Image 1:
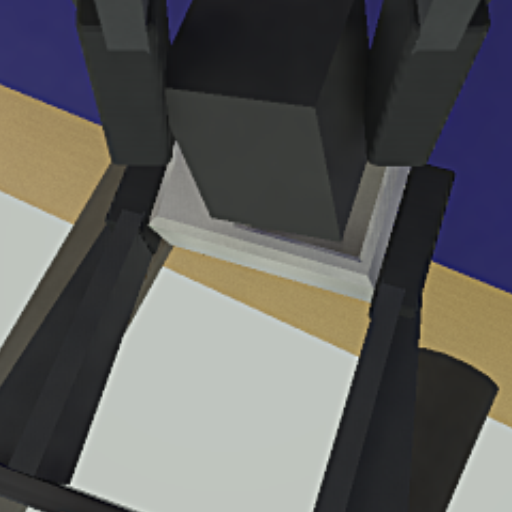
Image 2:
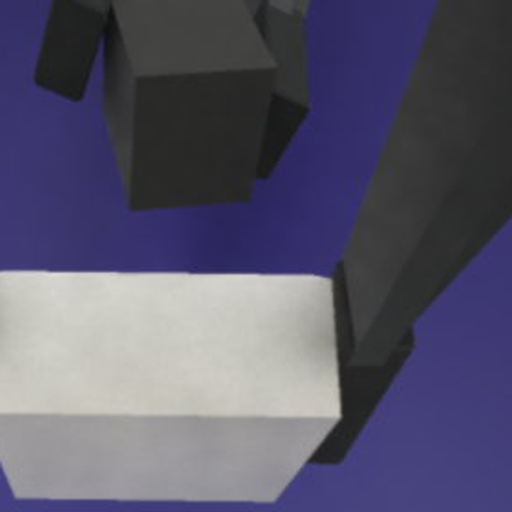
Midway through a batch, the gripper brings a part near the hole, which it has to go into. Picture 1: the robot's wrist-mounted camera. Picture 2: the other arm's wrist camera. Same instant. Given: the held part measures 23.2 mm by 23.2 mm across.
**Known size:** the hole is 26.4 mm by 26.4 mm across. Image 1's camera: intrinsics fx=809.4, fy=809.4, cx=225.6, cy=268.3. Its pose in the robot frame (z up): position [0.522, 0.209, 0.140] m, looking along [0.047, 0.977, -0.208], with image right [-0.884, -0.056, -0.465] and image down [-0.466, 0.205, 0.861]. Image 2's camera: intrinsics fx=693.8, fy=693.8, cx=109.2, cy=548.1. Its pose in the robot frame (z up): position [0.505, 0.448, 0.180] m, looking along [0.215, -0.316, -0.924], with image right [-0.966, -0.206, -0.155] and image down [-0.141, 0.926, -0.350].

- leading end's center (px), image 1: (294, 173)
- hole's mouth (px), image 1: (316, 181)
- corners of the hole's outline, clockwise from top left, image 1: (275, 108), (394, 138), (359, 257), (238, 223)
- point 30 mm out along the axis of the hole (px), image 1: (307, 133)
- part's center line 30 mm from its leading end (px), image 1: (263, 52)
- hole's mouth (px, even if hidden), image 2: (194, 332)
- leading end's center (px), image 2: (197, 144)
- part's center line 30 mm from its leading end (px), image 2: (165, 56)
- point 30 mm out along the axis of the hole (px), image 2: (192, 185)
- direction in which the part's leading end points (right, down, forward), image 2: [0.15, 0.86, -0.49]
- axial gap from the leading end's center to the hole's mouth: 31.4 mm
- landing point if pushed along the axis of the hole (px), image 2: (200, 306)
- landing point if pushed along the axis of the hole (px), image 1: (305, 216)

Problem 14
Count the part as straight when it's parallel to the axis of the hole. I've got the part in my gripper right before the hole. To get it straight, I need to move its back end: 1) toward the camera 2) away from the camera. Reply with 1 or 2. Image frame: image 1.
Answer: 1

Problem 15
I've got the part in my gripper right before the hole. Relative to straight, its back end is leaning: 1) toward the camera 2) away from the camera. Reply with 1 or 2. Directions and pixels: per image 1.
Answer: 2

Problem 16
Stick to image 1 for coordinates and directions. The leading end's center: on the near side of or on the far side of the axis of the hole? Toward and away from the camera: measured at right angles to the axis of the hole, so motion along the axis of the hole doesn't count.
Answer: near side

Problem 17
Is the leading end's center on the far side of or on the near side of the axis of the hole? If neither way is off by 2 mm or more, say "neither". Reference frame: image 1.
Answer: near side

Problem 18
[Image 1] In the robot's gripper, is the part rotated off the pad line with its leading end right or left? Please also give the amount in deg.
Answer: right, 13°

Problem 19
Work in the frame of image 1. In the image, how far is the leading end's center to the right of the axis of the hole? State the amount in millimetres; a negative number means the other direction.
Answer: -3.7

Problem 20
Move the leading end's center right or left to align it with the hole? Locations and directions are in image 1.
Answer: right

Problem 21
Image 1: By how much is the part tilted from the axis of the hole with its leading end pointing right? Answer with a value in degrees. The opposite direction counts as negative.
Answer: +1

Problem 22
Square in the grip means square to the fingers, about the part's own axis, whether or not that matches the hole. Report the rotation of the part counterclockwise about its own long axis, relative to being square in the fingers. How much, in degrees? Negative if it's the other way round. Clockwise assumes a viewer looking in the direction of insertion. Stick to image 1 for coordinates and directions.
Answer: -19

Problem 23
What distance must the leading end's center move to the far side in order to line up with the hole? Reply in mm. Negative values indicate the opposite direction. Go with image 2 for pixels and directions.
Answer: +7.8
